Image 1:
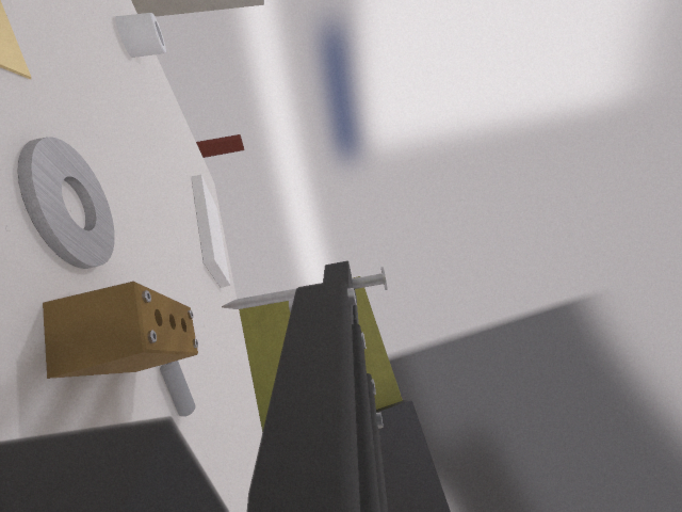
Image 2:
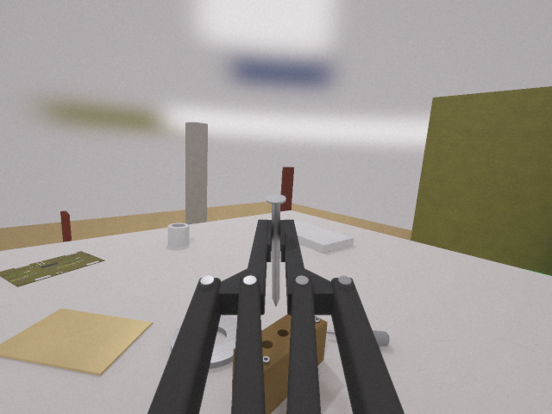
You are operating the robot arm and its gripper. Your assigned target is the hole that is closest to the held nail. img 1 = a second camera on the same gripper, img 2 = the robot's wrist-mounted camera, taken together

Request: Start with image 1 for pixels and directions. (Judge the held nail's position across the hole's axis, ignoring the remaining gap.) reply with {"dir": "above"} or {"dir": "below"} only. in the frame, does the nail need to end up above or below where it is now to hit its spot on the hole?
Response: {"dir": "above"}

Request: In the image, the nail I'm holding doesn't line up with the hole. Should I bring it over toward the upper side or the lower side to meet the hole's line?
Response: upper

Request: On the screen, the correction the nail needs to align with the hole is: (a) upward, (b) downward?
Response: (a) upward

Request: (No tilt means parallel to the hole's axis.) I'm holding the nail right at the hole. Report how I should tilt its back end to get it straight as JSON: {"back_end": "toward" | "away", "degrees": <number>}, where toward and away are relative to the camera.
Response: {"back_end": "away", "degrees": 15}

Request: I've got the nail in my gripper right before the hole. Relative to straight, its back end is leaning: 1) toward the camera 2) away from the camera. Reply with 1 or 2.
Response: 1

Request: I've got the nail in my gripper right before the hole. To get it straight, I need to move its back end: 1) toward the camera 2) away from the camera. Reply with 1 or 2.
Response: 2

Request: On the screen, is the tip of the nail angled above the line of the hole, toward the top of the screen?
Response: Yes

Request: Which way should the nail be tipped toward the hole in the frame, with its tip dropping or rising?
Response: dropping

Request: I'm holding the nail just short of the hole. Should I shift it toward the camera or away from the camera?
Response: I should shift it toward the camera.

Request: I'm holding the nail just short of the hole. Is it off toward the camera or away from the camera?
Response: It's off away from the camera.
